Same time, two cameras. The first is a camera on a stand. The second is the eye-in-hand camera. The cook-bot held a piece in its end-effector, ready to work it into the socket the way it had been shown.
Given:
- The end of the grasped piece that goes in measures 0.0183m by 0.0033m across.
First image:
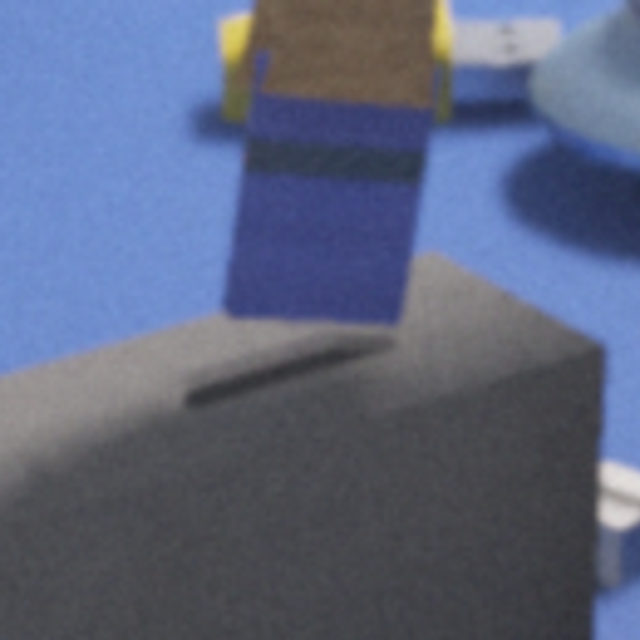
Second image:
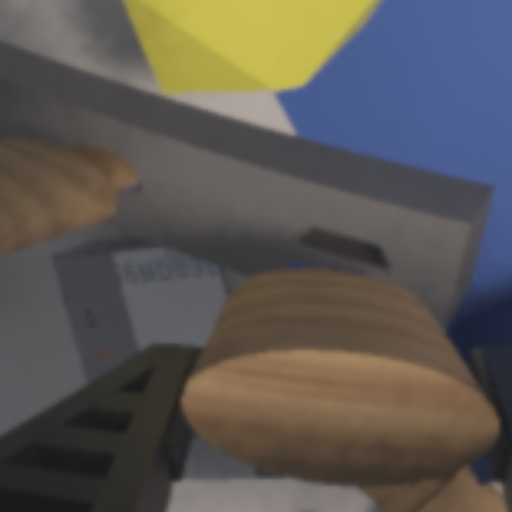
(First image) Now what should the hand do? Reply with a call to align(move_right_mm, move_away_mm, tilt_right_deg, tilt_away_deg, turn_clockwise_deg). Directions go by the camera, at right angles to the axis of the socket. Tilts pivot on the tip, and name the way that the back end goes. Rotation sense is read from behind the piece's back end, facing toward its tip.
align(-2.0, 3.8, -8, -19, 5)
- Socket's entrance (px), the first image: (274, 365)
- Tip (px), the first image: (300, 319)
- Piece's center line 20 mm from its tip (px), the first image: (339, 54)
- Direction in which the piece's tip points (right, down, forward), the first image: [-0.11, 0.95, 0.29]
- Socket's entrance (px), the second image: (341, 247)
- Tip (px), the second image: (325, 274)
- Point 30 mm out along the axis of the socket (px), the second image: (285, 293)
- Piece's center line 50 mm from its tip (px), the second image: (333, 342)
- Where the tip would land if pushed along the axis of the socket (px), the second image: (334, 266)
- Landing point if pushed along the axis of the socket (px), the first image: (300, 385)

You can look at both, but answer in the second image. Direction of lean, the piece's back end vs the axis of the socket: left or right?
Right
